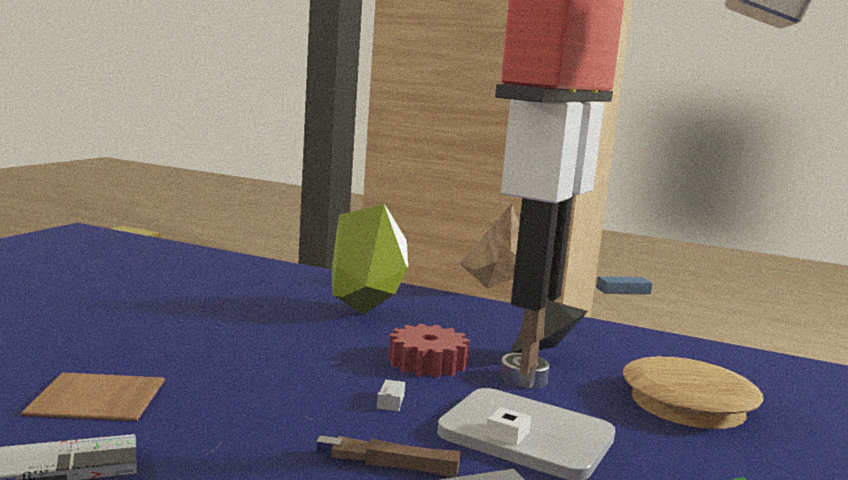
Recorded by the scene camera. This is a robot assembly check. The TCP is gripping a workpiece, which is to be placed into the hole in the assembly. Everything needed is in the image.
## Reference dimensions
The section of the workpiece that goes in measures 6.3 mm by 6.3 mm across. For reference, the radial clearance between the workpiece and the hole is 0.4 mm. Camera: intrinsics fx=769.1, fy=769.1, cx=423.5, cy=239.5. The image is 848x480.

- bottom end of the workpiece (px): (526, 385)
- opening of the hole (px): (509, 417)
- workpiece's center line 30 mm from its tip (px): (532, 331)
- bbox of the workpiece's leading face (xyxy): [518, 382, 534, 389]
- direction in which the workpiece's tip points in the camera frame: [-0.08, 0.97, 0.22]
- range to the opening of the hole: 42.7 cm
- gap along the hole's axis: 21 mm
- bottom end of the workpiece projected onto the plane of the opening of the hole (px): (521, 423)
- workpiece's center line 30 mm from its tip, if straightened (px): (532, 331)
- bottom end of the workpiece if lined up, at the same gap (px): (513, 379)

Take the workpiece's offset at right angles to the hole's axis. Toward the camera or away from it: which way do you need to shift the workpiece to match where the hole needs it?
Away

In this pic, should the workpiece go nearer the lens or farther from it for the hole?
Farther

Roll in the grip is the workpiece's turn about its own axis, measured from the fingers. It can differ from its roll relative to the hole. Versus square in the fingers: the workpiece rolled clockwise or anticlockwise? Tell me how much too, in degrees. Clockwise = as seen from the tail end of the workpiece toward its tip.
Can't tell exactly from this view: probably between 28° clockwise and 11° anticlockwise. I'd look again from closer, or from another side.

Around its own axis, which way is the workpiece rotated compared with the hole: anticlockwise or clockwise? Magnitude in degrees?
Unclear from this view: probably between 15° clockwise and 23° anticlockwise. A closer look or another angle would help.

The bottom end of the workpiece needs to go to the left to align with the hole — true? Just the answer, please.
yes

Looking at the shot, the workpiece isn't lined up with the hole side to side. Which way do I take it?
Left

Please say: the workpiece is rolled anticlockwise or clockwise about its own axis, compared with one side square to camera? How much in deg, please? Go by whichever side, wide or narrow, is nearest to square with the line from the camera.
Hard to tell from this view: probably between 37° clockwise and 2° anticlockwise. A closer look or another angle would help.
